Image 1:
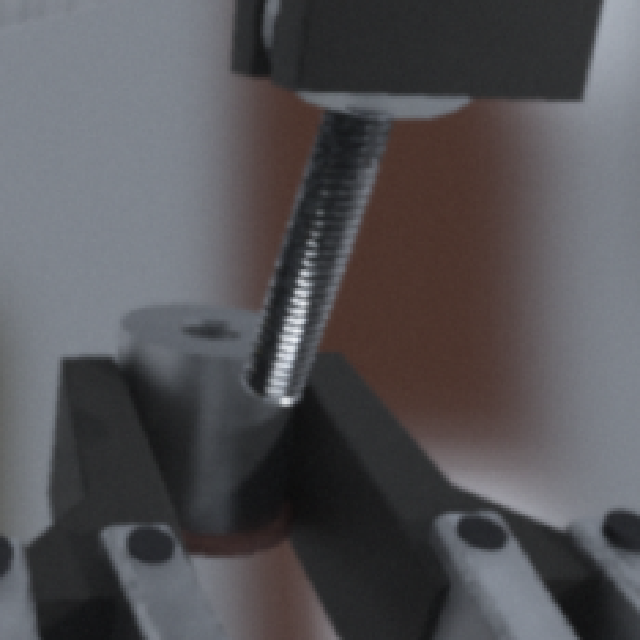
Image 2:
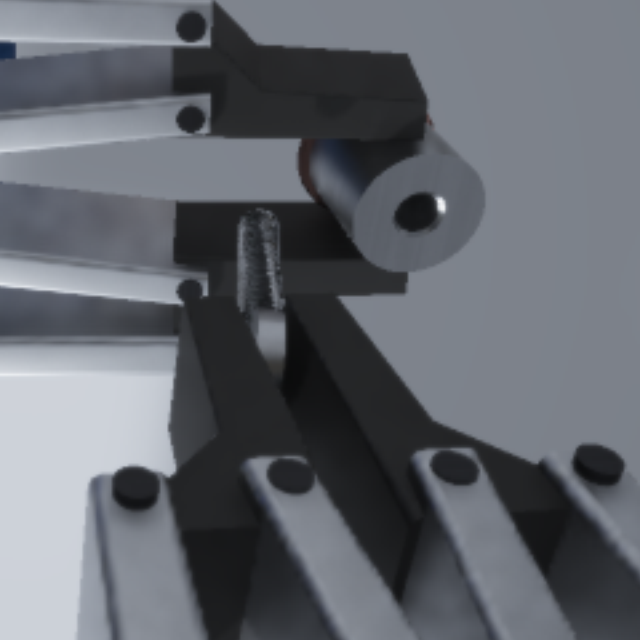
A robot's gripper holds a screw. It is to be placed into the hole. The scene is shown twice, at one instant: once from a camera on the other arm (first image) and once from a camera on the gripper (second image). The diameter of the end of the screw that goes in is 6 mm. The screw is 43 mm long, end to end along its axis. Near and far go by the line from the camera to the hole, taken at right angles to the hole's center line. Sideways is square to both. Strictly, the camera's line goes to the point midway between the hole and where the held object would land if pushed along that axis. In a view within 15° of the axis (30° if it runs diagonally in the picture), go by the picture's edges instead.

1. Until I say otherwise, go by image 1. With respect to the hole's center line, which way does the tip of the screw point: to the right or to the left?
Left
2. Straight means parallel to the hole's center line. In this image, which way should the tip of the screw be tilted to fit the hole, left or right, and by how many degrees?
Right, 9.2 degrees
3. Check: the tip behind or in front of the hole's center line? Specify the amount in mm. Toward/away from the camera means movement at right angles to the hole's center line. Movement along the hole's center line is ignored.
26.3 mm in front
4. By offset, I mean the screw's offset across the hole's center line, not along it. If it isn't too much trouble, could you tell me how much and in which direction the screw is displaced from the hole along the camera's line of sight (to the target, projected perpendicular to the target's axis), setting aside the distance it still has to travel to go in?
26.3 mm toward the camera
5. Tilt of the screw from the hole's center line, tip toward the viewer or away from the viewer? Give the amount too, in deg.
13.2° away
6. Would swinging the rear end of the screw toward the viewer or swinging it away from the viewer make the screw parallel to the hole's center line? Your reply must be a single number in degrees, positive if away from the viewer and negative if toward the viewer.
+13.2
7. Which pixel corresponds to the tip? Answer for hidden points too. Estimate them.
[270, 387]
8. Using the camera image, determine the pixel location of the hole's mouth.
[210, 328]
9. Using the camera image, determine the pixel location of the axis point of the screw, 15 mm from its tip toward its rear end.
[314, 252]
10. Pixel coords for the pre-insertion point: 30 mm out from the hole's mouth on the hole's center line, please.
[233, 78]
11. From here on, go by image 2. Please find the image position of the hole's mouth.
[419, 214]
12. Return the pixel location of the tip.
[258, 224]
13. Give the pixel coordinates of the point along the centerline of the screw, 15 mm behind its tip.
[259, 282]
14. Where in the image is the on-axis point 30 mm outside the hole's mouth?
[510, 321]
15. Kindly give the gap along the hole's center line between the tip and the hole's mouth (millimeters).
2.6
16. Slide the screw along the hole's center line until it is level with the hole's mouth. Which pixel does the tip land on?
[254, 216]
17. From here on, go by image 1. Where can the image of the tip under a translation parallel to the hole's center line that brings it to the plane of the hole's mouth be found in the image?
[267, 412]
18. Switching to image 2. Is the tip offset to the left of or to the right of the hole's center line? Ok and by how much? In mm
20.7 mm left
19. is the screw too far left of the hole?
yes
